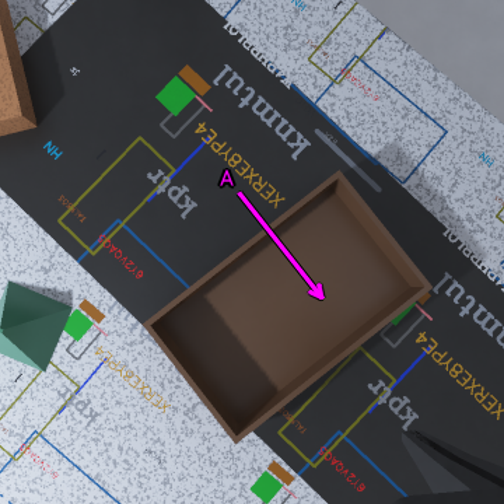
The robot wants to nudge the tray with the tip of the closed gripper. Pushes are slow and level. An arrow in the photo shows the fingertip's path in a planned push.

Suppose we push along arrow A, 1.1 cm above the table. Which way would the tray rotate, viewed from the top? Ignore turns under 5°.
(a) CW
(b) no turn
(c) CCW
a
